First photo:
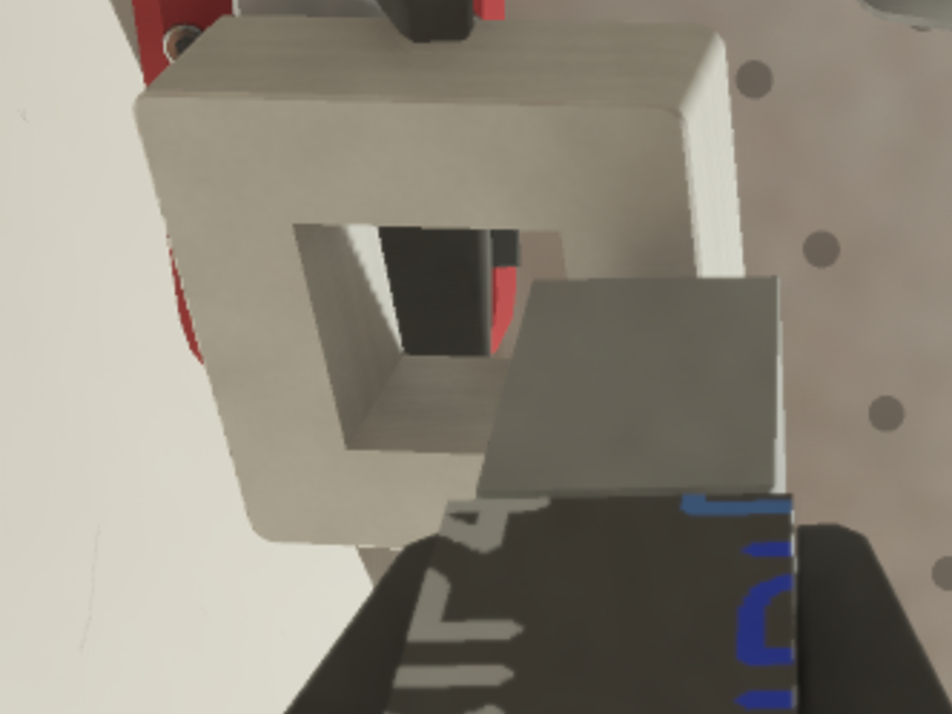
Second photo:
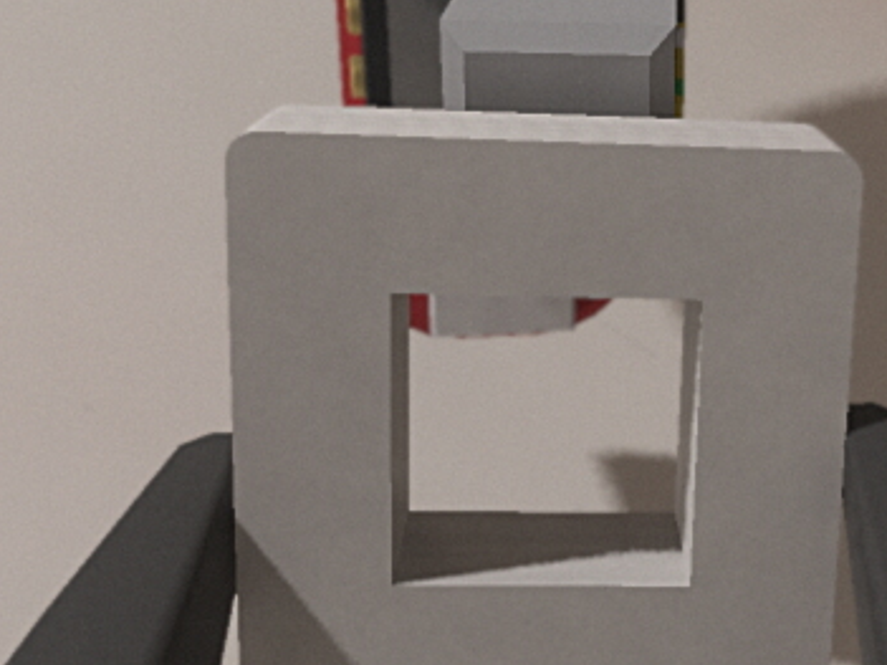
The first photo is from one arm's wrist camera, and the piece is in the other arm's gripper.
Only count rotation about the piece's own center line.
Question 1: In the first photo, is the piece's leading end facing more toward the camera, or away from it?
Toward
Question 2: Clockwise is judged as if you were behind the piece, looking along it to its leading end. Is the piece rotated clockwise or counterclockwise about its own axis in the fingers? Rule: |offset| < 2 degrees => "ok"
Clockwise
